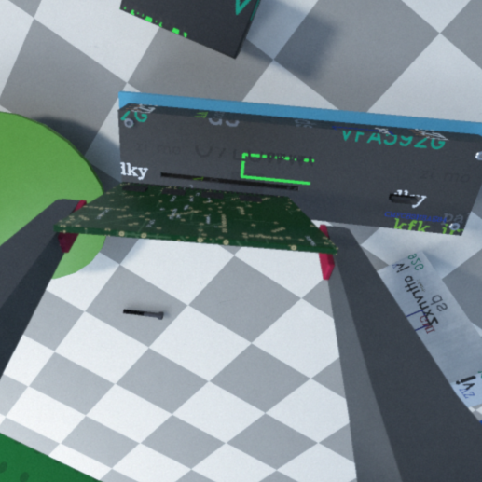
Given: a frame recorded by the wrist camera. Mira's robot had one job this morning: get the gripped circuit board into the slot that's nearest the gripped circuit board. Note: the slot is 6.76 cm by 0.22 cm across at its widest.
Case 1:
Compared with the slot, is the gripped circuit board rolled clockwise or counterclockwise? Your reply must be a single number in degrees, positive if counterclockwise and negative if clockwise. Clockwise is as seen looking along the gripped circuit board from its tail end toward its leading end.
-1
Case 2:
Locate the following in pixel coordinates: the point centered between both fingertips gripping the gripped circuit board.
x=202, y=218
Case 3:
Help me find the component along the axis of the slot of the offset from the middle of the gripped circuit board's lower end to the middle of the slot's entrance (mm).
27.0
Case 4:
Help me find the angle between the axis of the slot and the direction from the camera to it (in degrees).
28
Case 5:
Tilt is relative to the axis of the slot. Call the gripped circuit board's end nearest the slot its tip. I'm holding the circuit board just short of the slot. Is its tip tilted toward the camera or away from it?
Away from the camera.
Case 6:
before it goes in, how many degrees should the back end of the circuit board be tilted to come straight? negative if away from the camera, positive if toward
-18°
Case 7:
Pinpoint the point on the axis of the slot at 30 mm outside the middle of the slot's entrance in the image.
x=222, y=215
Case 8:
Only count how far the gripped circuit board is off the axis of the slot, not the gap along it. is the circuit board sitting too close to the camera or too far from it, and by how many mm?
too close to the camera, 7.5 mm
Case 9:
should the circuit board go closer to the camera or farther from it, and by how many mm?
farther from the camera, 7.5 mm
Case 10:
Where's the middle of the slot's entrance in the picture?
x=229, y=181
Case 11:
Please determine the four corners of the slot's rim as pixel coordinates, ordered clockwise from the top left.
x=162, y=173, x=297, y=186, x=296, y=190, x=162, y=177
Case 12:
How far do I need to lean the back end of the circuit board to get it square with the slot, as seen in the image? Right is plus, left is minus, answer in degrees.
-3°
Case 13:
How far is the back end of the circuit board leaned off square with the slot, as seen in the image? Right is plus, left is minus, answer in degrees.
3°
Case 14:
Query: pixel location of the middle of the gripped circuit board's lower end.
x=206, y=190
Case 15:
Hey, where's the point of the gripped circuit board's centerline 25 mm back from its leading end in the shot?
x=203, y=206
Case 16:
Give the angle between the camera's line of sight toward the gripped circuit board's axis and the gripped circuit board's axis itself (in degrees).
12
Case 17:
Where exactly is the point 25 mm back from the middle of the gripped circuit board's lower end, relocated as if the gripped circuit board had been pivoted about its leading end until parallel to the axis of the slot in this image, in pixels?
x=194, y=226
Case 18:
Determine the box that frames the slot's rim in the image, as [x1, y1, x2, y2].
[162, 173, 297, 190]
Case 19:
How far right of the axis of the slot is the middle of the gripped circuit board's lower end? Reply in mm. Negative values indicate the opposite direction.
-8.8
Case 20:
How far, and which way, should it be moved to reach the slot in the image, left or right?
8.8 mm right
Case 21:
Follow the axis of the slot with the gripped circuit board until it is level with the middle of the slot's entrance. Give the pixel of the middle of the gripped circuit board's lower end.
x=214, y=163
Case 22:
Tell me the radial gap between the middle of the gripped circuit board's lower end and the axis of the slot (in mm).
11.5
